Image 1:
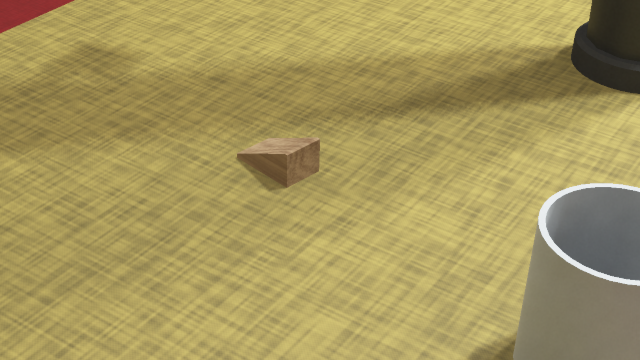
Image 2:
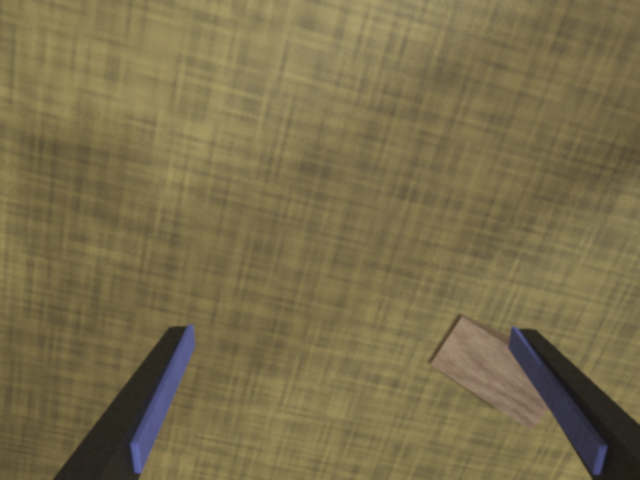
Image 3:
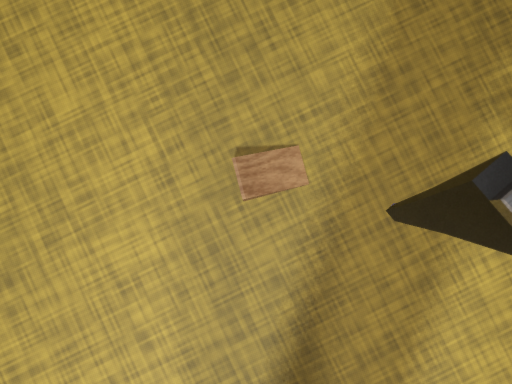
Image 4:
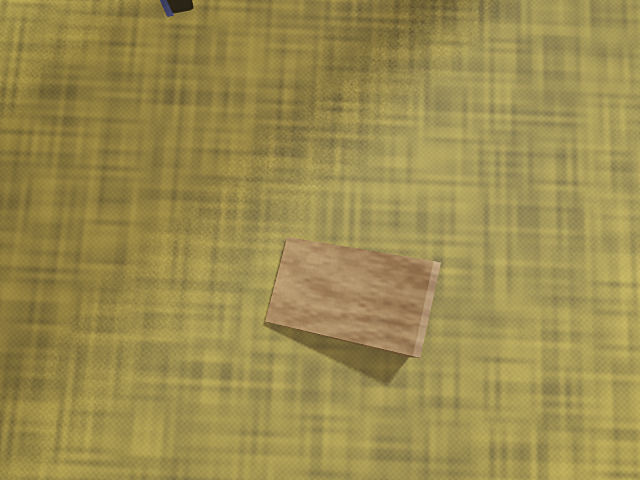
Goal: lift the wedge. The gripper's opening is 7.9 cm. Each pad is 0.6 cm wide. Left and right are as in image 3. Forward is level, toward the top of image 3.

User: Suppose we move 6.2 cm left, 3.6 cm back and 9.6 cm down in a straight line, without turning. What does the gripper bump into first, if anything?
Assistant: The table
